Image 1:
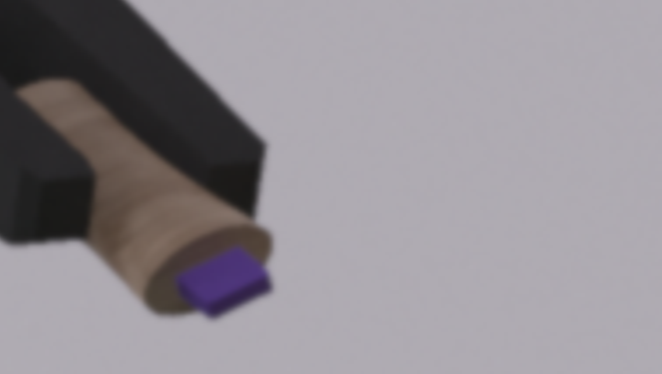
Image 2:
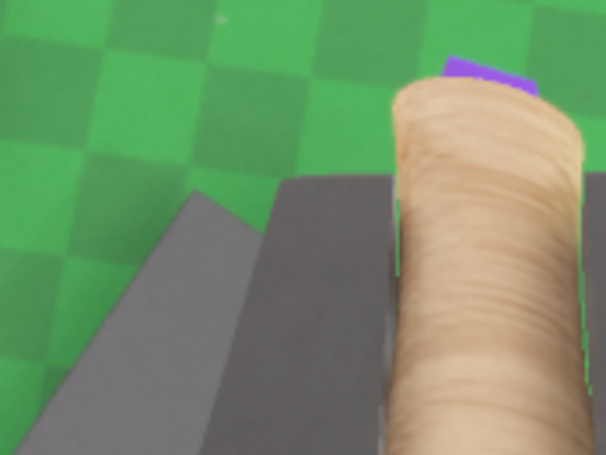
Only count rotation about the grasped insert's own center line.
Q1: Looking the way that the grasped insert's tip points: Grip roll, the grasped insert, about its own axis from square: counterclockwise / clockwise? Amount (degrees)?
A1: 21° clockwise
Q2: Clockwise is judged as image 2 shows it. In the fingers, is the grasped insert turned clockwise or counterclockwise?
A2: clockwise
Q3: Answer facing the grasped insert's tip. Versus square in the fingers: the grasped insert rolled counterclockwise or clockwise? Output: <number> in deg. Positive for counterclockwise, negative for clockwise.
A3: +21
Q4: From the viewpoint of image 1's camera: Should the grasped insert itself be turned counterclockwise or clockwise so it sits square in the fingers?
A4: clockwise
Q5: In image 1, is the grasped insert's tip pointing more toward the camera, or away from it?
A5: toward
